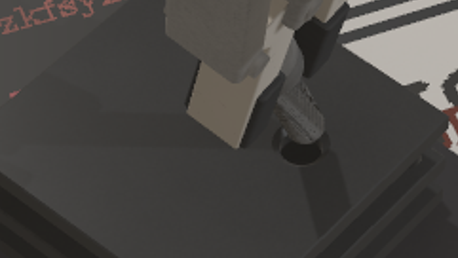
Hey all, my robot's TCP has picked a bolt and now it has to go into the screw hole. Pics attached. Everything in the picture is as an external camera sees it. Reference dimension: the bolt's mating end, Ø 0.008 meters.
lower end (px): [305, 126]
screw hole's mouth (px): [301, 143]
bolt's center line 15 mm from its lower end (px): [291, 102]
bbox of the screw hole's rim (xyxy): [279, 126, 322, 160]
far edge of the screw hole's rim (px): [301, 126]
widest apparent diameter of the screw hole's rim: 43 px
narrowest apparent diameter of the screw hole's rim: 34 px
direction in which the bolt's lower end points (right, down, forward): [0.09, 0.33, 0.94]
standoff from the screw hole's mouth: 5 mm
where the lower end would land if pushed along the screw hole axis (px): [305, 140]
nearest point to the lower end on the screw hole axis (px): [301, 129]
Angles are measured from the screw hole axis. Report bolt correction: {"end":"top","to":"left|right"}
{"end":"top","to":"right"}
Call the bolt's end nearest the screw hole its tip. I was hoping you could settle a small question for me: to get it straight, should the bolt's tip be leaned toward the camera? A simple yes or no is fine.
Yes
